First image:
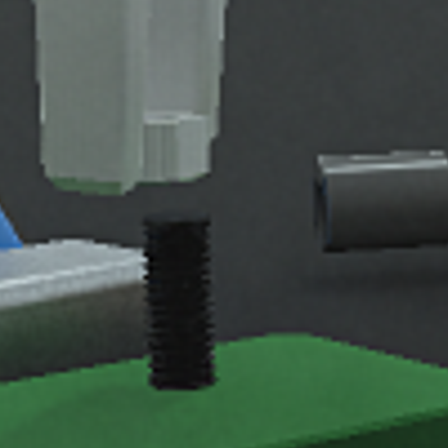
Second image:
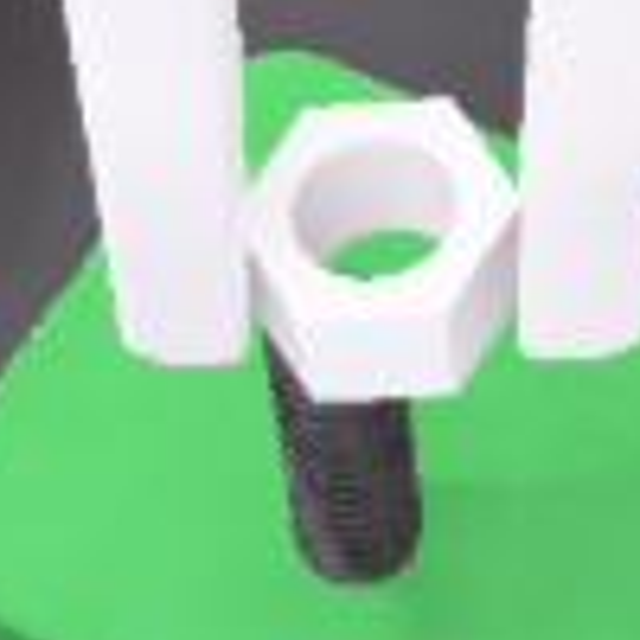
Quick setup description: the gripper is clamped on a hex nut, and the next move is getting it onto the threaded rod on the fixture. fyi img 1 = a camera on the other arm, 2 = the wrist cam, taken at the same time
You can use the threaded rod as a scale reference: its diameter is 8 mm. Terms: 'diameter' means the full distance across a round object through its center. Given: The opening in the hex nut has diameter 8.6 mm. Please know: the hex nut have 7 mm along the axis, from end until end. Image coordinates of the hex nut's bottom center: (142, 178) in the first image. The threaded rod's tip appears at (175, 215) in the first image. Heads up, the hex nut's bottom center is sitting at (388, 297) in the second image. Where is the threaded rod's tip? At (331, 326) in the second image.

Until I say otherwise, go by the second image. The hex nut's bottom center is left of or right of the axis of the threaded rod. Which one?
Right
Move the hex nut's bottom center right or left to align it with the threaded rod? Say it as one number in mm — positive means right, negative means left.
-3.2
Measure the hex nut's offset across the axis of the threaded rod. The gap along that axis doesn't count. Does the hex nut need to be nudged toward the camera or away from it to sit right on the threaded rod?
Away from it
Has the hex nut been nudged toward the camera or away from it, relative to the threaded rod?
Toward it
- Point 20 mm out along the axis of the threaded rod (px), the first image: (167, 40)
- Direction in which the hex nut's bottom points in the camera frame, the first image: [0.03, 1.00, 0.09]
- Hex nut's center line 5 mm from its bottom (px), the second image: (378, 232)
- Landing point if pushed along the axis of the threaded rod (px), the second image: (394, 356)
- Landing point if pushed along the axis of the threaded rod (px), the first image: (144, 220)
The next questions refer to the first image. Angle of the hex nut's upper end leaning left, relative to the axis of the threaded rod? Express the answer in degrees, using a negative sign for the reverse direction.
-1
